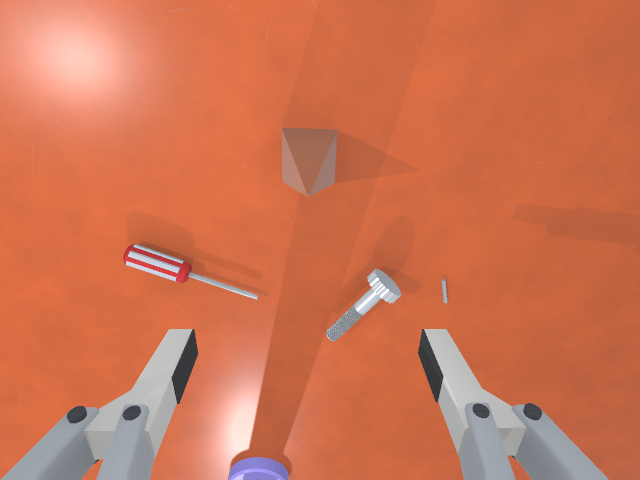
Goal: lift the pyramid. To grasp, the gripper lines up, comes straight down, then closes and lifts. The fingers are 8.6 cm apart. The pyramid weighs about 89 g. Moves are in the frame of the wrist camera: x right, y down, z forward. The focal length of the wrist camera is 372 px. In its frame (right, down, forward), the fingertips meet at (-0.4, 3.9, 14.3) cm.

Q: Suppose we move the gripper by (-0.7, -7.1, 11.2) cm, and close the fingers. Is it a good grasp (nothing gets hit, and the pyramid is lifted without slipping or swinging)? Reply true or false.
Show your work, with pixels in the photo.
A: Open fingertips: (240, 192) and (365, 193)
Their height above the table: 10.7 cm
Way in: clear.
The fingers overlap it by 0.4 cm from their tips.
Width at the pads: 0.3 cm
Once gripped, the pads press on it about 15° from head-on.
Weight: about 89 g
Center of mass: (308, 164), 0.0 cm horizontally from the middle of where it's gripped
The pads can hold that.
Answer: true
